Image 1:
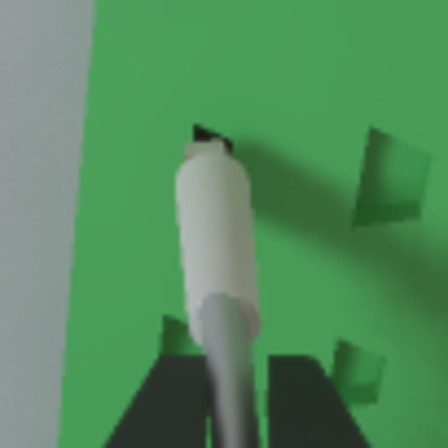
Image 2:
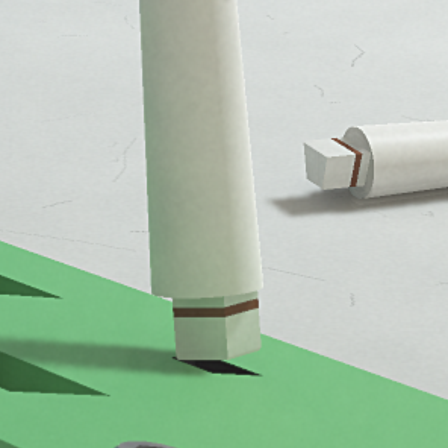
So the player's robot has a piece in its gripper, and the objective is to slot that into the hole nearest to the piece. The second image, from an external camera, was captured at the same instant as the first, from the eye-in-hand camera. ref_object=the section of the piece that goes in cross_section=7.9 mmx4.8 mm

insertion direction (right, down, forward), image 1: [0.05, -0.37, 0.93]
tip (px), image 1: (210, 159)
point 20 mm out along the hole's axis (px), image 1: (198, 219)
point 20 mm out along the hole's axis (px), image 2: (250, 147)
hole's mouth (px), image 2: (211, 364)
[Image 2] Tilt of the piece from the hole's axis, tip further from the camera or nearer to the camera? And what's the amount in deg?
nearer, 1 degree
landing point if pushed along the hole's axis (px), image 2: (210, 364)
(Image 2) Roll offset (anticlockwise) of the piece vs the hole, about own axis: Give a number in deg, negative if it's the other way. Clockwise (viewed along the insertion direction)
23
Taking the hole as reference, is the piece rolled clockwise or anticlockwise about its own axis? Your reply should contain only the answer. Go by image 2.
anticlockwise
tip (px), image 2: (211, 355)
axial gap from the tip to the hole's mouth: 0.8 mm
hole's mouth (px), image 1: (210, 156)
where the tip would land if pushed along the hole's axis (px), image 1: (210, 157)
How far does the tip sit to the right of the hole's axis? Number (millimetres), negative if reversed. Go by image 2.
-0.1
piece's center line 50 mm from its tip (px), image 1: (235, 436)
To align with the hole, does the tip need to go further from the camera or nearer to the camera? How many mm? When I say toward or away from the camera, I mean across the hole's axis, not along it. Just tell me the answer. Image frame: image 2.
nearer, 0.1 mm
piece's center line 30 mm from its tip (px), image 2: (189, 21)
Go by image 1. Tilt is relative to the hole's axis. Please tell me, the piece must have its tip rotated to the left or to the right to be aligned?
To the right.
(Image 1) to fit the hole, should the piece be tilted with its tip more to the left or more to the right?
right
